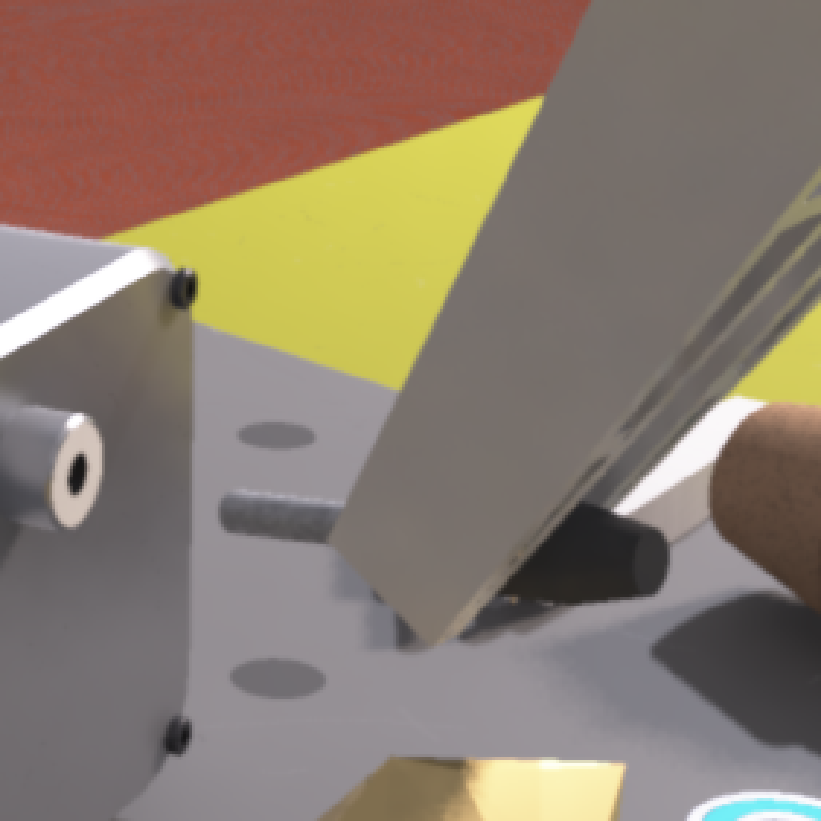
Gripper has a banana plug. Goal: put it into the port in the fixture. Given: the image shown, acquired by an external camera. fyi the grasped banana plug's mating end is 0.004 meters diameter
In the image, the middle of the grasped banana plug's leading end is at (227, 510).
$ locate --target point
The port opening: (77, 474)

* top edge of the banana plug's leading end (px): (229, 496)
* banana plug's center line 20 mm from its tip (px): (408, 532)
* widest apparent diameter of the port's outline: 45 px
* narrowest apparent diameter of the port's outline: 20 px
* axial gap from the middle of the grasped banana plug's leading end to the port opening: 16.7 mm
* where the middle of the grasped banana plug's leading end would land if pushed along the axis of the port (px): (69, 479)
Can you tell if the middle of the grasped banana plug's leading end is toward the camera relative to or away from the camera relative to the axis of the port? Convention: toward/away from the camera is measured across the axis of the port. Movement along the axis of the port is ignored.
toward
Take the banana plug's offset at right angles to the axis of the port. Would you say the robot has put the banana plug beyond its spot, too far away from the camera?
No
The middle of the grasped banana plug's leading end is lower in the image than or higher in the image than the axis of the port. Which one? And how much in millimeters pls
0.6 mm lower
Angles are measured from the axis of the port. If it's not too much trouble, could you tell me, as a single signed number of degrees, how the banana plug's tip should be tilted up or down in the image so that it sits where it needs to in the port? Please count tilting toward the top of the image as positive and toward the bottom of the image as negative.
+4°
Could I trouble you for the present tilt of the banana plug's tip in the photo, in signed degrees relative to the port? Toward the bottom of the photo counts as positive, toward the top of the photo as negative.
+4°
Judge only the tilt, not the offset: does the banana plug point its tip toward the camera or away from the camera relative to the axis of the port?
away
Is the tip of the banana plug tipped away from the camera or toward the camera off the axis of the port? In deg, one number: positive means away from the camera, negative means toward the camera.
+14
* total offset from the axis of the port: 1.7 mm
